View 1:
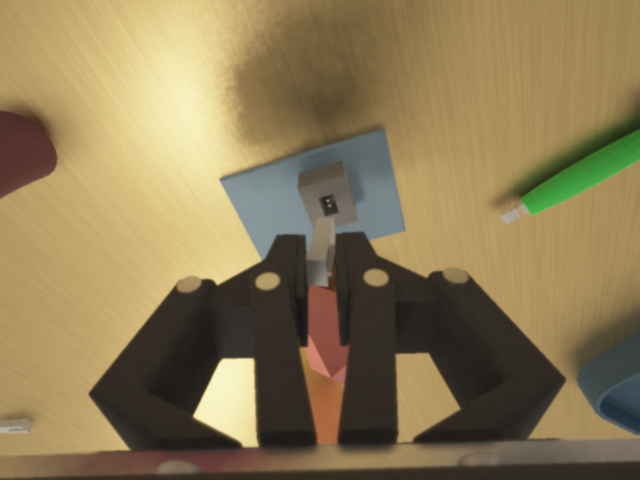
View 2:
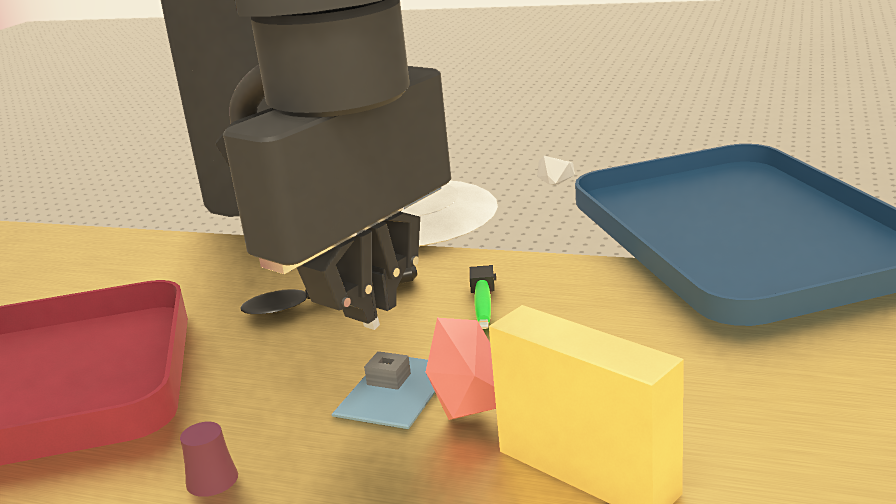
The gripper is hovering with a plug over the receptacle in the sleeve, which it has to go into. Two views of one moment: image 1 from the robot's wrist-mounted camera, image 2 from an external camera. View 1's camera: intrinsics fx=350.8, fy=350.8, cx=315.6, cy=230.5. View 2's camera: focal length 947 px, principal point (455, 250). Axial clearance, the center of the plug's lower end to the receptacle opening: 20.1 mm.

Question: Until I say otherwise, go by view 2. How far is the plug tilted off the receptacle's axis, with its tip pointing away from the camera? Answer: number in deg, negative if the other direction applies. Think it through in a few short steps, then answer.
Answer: If it were straight, the plug would be seen about 62° from end-on
It's seen about 53° from end-on
Its back end leans 62 - 53 = 9° closer to the camera, so its tip points farther from the camera
Answer: 9
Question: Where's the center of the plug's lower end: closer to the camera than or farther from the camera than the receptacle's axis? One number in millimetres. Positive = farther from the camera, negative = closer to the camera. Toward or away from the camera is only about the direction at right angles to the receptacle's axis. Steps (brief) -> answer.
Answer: View 2: tip at (372, 326), receptacle at (386, 361)
View 1: tip at (326, 227), receptacle at (328, 205)
Let g be the gap along the axis, d the offset away from view 2's camera, and s the offset to the right in view 2
s ≈ -4.7 mm
In view 2 it looks 18.7 mm out along the axis: 0.86 g + 0.51 d = 18.7
In view 1 it looks 5.9 mm out along the axis: 0.52 g - 0.58 d + 0.62 s = 5.9
Solving: g = 20.1 mm, d = 2.8 mm
Answer: 2.8
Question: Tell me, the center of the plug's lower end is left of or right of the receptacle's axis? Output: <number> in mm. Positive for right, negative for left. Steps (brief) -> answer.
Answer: Tip at (372, 326), receptacle at (386, 361)
Gap along the axis ≈ 20.1 mm
Pushed straight in, it lands at (377, 359)
Its miss has a component of 9.1 px left
Scale that way ≈ 1.92 px/mm
Offset = 9.1 / 1.92 = 4.7 mm
Answer: -4.7
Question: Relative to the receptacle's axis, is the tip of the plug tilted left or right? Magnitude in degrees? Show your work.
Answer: Tip at (372, 326)
10 mm back along its center line: (368, 310)
If it were straight, that would be at (369, 309)
The difference has a component of 1.7 px left
At about 1.97 px/mm, that's 1.7 / 1.97 = 0.9 mm
Its back end leans asin(0.9 / 10) = 5° that way, so its tip points right
Answer: Right, 5°
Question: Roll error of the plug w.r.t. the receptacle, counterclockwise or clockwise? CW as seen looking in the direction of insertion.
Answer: Clockwise
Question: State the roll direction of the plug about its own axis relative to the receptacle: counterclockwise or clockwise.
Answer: Clockwise
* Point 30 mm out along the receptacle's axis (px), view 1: (333, 265)
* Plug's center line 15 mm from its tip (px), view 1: (318, 265)
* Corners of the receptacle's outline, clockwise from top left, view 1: (318, 198), (333, 194), (339, 212), (324, 216)
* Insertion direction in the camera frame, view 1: [-0.01, -0.58, 0.81]
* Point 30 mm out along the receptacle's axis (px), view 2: (379, 310)
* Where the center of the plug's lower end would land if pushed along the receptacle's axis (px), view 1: (324, 191)
